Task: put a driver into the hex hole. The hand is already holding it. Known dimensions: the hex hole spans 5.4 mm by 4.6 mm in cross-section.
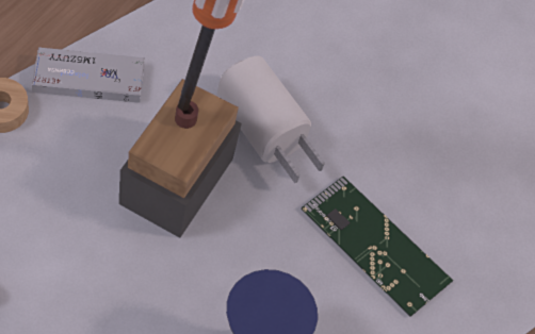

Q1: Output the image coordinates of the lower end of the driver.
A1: [183, 106]
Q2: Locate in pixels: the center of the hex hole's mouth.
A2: [187, 109]
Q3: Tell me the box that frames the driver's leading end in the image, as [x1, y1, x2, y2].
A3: [177, 101, 188, 111]
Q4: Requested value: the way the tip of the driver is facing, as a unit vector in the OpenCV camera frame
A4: [-0.10, 0.43, 0.90]
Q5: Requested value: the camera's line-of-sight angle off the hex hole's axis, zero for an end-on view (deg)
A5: 35
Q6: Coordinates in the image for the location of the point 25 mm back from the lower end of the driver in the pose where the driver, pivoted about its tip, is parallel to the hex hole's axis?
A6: [188, 68]
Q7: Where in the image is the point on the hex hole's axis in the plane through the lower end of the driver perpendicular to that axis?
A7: [188, 104]
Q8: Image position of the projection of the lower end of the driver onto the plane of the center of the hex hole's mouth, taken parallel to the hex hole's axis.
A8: [182, 111]
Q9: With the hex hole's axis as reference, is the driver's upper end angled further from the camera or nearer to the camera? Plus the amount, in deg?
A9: 2° nearer
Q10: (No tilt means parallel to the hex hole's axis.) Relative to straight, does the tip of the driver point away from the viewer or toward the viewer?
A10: away
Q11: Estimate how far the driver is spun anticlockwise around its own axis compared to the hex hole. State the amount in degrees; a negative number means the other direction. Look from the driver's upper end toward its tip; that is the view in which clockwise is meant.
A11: 21
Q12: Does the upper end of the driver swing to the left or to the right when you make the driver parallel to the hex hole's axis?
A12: left
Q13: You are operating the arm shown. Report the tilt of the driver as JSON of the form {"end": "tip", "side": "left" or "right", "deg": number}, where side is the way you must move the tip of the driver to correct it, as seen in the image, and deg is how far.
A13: {"end": "tip", "side": "right", "deg": 5}
